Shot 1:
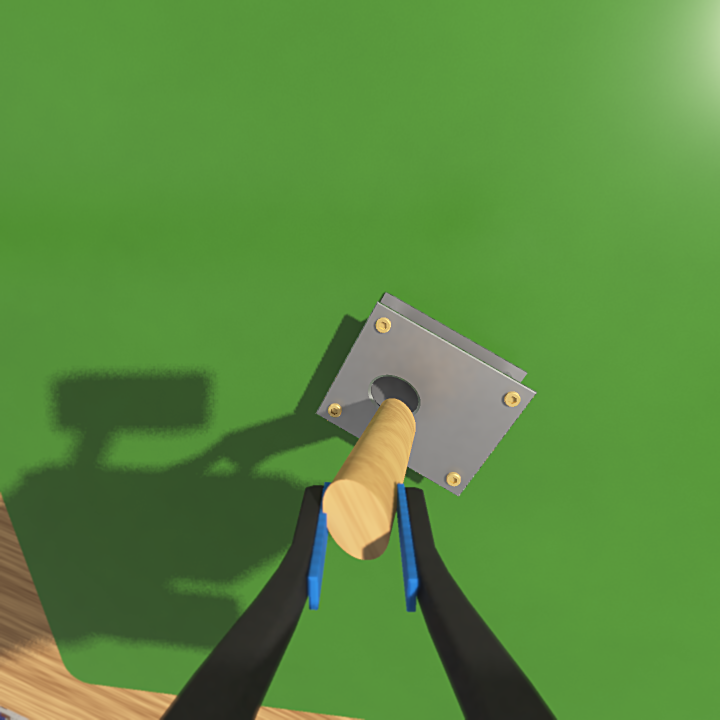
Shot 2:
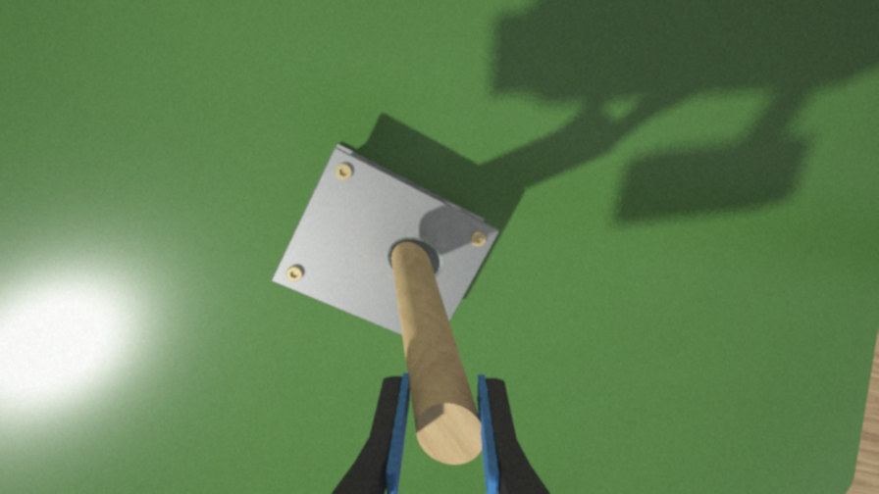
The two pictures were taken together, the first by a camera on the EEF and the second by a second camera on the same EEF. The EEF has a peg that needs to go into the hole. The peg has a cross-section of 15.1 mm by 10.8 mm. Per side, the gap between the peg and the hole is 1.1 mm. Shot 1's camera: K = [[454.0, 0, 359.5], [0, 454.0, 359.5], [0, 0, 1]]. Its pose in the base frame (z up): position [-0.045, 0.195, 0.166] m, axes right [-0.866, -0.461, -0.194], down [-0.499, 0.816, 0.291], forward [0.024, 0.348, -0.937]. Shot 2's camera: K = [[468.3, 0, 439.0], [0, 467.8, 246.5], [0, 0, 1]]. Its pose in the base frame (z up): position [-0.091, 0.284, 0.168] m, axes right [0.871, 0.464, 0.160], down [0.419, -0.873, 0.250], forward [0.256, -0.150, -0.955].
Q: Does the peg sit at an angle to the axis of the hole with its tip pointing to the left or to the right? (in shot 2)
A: right

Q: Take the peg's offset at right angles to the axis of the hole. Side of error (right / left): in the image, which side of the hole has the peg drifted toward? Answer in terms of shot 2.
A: Left

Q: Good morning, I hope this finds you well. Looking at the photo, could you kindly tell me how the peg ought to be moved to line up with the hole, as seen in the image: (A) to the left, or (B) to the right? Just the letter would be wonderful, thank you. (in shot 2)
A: B

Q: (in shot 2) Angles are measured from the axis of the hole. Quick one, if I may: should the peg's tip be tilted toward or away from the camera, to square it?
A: Away

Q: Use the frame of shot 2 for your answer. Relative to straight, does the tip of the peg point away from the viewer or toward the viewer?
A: toward

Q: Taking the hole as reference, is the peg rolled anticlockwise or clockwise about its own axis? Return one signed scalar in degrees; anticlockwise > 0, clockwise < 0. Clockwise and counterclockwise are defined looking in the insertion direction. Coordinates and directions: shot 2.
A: -33.5

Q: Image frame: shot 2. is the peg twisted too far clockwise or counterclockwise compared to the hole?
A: clockwise

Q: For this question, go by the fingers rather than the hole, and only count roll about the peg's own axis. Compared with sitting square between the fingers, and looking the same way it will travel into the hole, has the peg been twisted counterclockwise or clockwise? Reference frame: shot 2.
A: counterclockwise

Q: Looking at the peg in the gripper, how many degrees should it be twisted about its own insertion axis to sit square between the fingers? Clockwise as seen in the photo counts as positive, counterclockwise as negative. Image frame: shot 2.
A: 27.4°

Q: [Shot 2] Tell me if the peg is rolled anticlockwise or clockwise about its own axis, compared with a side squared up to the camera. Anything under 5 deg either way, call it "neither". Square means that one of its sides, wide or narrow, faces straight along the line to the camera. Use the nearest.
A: anticlockwise

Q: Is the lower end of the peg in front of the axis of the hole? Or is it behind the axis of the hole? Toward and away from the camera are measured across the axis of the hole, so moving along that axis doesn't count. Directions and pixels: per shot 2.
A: in front

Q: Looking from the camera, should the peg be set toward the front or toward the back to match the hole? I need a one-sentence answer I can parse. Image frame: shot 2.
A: It should be set toward the back.

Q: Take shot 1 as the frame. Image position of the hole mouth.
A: (394, 396)

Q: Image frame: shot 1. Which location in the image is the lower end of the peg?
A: (397, 420)

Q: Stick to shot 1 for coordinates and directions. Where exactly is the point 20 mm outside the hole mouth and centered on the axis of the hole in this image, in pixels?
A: (385, 421)

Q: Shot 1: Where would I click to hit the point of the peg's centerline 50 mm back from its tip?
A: (371, 483)

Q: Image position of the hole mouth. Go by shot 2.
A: (415, 260)

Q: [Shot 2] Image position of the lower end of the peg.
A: (411, 263)

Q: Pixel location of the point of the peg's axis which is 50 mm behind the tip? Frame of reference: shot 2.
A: (436, 373)

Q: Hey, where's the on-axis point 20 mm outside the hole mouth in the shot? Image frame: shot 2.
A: (423, 279)

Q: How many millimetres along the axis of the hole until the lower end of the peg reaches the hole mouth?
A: 13 mm

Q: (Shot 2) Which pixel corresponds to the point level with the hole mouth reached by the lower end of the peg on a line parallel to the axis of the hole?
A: (407, 252)

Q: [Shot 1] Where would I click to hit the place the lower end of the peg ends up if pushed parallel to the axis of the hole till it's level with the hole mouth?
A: (401, 404)
